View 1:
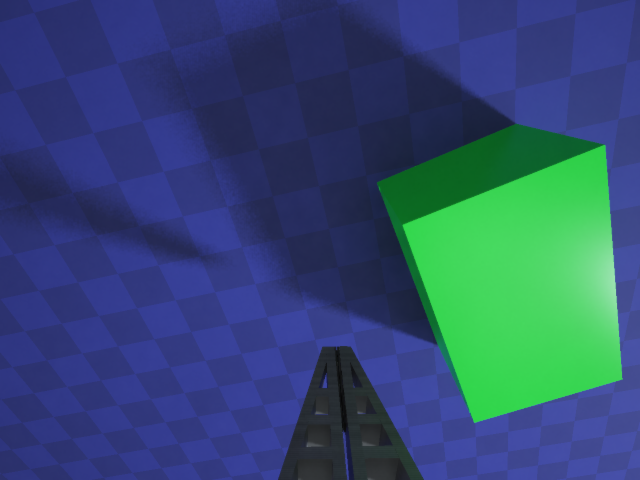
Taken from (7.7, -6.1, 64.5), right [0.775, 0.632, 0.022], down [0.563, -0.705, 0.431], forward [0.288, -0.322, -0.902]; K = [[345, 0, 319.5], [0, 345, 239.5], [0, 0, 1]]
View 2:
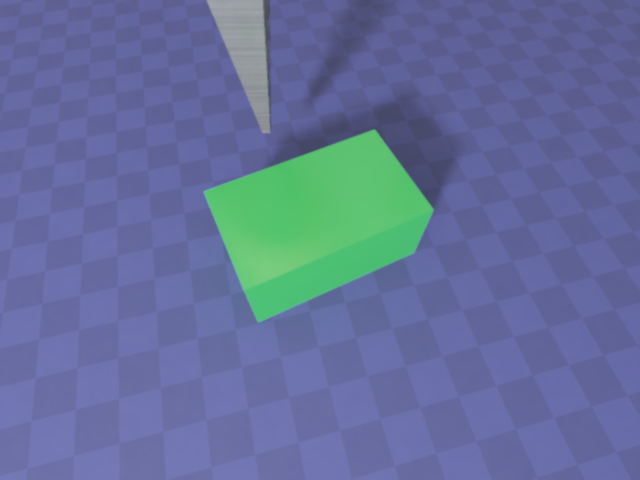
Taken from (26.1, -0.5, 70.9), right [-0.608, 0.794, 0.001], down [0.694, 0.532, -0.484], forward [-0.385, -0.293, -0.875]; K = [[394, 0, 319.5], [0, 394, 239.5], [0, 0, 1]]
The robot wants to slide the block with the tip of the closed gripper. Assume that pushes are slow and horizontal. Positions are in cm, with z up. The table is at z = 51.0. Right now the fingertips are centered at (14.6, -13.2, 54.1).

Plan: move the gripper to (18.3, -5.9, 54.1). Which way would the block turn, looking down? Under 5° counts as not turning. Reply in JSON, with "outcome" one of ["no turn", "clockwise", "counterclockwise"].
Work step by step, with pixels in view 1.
The push goes from (336, 350) to (545, 277).
In view 1, it goes mostly right.
The center of mass is at (494, 277). Projected to the push's height, it's at (507, 290).
The push's line passes through the center of mass.
Pushing right, through the center of mass, slides it with almost no turn.
Answer: {"outcome": "no turn"}

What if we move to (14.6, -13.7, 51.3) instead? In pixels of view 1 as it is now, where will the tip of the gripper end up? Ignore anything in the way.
(325, 314)

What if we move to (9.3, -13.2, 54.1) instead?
(222, 280)

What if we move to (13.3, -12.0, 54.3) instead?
(329, 319)

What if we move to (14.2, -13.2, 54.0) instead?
(329, 344)

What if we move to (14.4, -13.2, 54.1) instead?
(333, 348)

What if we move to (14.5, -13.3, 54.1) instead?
(333, 352)
